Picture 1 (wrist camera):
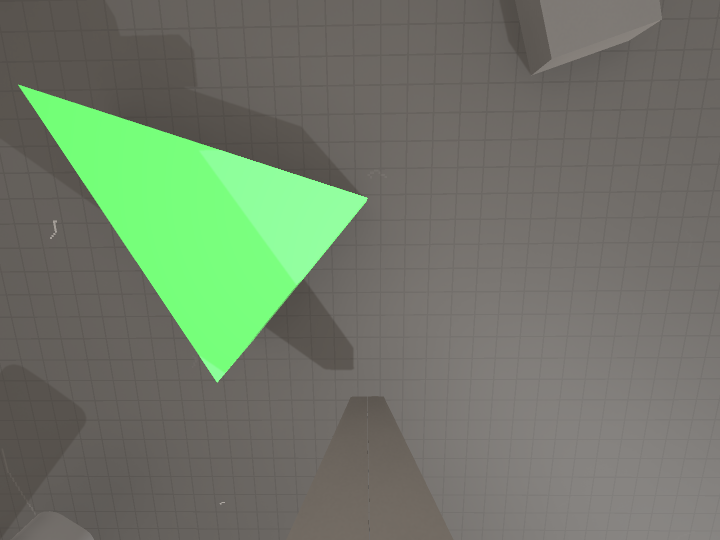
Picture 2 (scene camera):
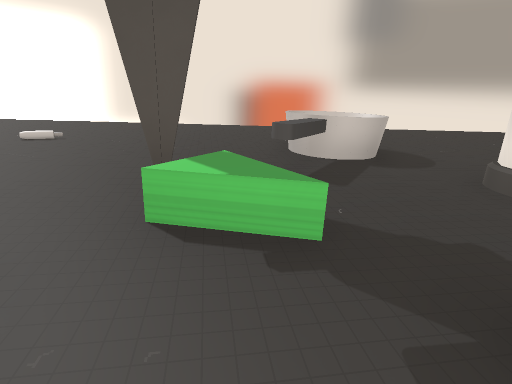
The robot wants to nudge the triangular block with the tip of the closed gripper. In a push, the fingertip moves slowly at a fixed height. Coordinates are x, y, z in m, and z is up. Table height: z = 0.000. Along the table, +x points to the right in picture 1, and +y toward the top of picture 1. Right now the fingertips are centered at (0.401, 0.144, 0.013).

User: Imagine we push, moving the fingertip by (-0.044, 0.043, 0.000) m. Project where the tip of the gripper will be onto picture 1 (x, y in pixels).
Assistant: (238, 291)

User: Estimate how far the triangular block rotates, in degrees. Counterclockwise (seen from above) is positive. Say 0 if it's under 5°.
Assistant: -21
